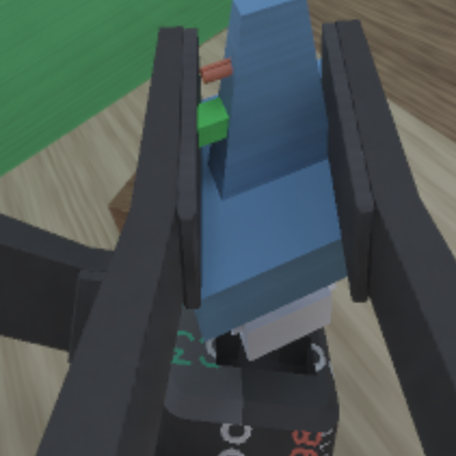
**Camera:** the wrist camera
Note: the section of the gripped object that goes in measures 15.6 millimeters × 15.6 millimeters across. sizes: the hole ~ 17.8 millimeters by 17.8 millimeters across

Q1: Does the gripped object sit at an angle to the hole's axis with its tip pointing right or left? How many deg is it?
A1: Right, 6 degrees
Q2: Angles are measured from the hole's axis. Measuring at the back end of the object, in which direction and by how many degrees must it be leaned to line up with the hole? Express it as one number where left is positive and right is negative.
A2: -6°
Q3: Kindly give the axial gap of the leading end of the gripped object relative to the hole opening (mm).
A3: 7 mm
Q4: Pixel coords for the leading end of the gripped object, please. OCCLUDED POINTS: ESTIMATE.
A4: [272, 297]
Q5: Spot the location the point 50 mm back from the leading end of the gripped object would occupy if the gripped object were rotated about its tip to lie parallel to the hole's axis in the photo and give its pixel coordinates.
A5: [314, 35]
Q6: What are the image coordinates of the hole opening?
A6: [262, 323]
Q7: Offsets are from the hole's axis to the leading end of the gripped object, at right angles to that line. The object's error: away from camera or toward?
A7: Toward the camera.
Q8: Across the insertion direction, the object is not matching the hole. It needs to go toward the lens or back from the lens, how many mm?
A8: Back from the lens, 2 mm.
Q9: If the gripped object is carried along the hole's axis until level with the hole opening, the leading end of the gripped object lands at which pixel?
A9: [266, 333]
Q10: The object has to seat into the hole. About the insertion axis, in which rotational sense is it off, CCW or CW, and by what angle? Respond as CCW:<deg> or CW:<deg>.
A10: CCW:20
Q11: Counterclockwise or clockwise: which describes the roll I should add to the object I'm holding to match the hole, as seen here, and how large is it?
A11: Clockwise, 20°.
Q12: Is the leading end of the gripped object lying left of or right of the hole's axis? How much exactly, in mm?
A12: Right, 1 mm
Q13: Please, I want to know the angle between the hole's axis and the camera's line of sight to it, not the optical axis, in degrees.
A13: 47 degrees
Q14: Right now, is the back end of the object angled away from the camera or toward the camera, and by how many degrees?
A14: Toward the camera, 20 degrees
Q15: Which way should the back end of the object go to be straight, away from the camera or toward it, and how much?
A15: Away from the camera, 20 degrees.
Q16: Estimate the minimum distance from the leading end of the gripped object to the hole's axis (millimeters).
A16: 2 mm
